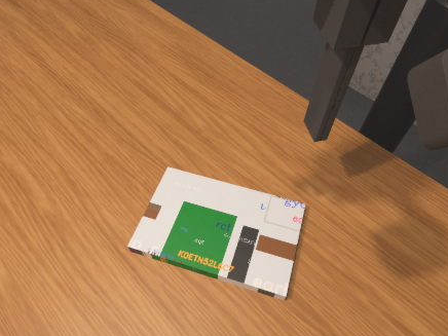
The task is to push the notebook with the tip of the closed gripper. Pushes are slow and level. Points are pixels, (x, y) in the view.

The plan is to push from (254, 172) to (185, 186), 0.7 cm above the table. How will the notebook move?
It slides, and turns counterclockwise by about 15° (seen from above).
